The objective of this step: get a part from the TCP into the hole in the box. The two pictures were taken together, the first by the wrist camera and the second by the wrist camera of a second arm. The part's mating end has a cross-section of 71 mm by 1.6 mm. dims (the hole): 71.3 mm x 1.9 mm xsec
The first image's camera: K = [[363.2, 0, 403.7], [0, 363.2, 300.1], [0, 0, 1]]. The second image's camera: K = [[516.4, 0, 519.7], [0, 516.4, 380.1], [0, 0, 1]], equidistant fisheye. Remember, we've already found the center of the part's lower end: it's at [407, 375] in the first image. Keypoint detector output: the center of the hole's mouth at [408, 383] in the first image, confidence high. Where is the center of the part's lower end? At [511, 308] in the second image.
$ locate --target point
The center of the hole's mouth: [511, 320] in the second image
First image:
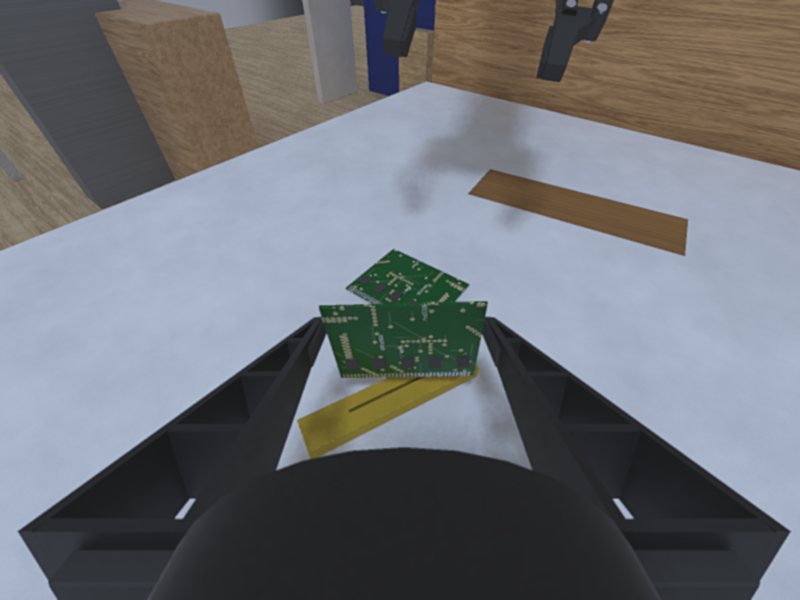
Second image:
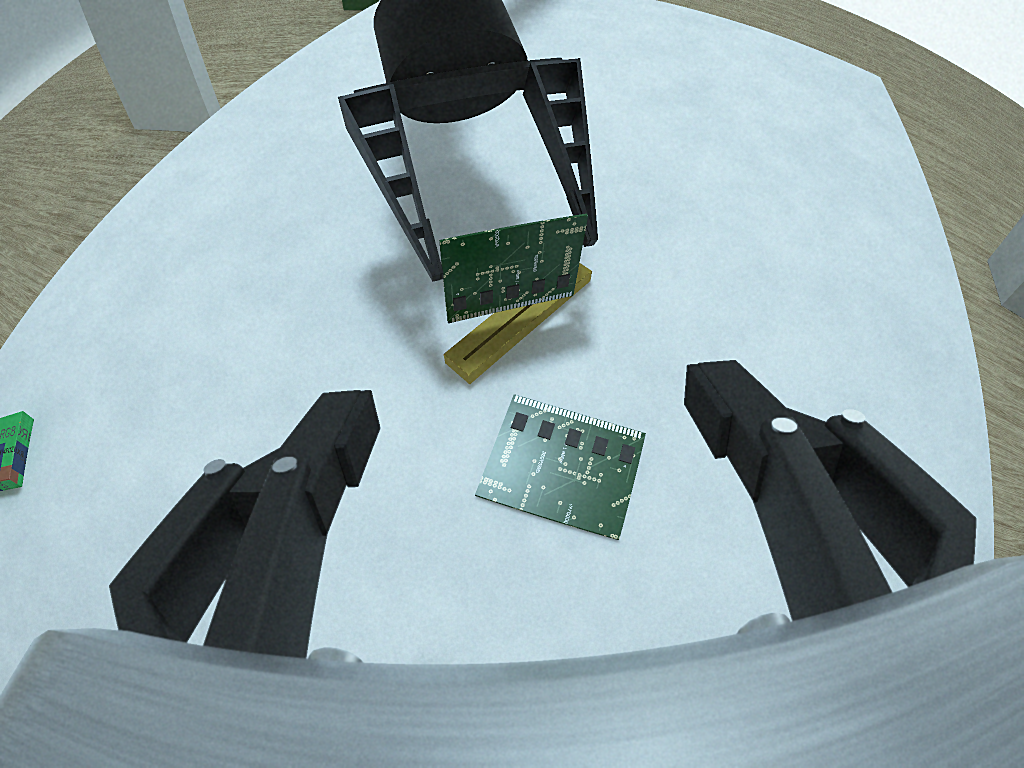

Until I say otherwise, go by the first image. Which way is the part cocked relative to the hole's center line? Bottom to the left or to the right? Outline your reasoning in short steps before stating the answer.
Bottom at [407, 375]
50 mm back along its center line: [403, 315]
If it were straight, that would be at [407, 313]
The difference has a component of 4.3 px to the left
At about 2.3 px/mm, that's 4.3 / 2.3 = 1.9 mm
Its rear end leans asin(1.9 / 50) = 2° that way, so its bottom points to the right
So: Right
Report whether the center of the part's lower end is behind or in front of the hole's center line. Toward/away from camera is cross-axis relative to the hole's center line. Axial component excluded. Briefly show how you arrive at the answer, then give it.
The first image: bottom at [407, 375], hole at [408, 383]
The second image: bottom at [511, 308], hole at [511, 320]
Let g be the gap along the axis, d the offset away from the first image's camera, and s the offset to the right in the first image
s ≈ -0.8 mm
In the first image it looks 3.8 mm out along the axis: 0.51 g + 0.86 d = 3.8
In the second image it looks 6.6 mm out along the axis: 0.61 g - 0.76 d - 0.23 s = 6.6
Solving: g = 9.2 mm, d = -1.0 mm
So: In front
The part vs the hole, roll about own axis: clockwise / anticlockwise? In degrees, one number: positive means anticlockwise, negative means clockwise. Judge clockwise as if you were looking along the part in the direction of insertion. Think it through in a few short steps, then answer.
Across its bottom, its midline runs from [343, 377] to [470, 374]
Matched to the hole, that would run from [348, 405] to [460, 349]
So it's rolled about 28° clockwise
So: -28
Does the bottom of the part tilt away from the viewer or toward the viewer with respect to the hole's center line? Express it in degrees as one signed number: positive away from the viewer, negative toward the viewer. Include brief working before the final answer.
If it were straight, the part would be seen about 32° from end-on
It's seen about 31° from end-on
Its rear end leans 32 - 31 = 1° toward the viewer, so its bottom points away from the viewer
So: 1
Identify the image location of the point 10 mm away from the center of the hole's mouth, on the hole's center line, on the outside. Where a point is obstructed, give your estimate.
[408, 373]
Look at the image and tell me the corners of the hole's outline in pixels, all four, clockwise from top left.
[350, 409], [458, 357], [460, 359], [351, 412]
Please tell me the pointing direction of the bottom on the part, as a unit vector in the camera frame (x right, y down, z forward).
[0.04, 0.67, 0.74]
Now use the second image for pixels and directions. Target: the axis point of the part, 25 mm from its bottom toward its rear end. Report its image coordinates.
[513, 275]
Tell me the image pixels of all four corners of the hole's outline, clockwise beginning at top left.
[464, 357], [551, 285], [553, 287], [466, 359]
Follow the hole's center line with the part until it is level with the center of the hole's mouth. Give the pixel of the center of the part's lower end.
[511, 318]
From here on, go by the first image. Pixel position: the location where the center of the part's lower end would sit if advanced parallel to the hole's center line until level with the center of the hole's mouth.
[407, 384]
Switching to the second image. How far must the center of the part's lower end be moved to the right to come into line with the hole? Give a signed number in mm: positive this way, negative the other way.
-0.4
